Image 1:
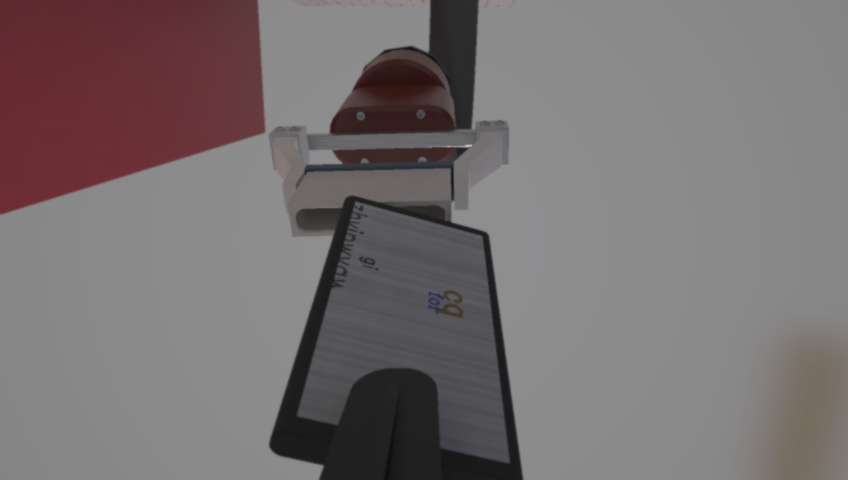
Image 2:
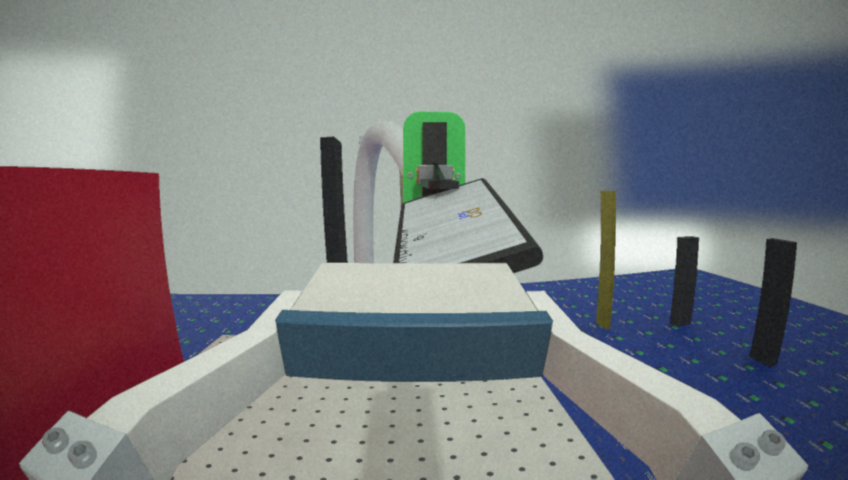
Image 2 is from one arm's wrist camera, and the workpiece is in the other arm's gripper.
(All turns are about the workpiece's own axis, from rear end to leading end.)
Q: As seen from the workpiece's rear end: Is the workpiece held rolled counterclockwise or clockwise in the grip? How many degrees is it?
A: clockwise, 19°
